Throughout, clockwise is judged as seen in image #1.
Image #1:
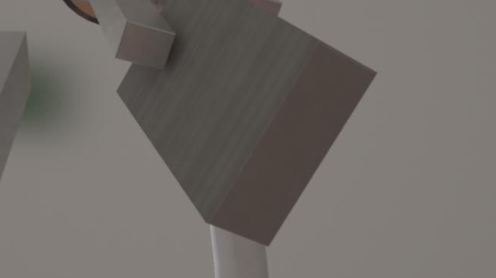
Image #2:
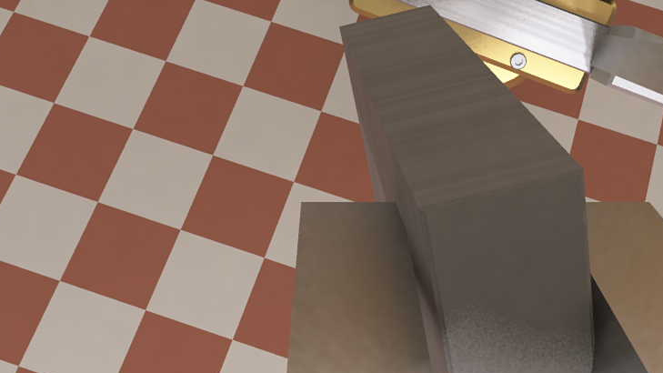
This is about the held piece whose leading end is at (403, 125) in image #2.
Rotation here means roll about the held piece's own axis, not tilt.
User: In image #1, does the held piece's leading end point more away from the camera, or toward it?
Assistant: Toward
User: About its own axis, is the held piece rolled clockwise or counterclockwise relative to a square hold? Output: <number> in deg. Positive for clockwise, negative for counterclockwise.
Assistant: 12.0
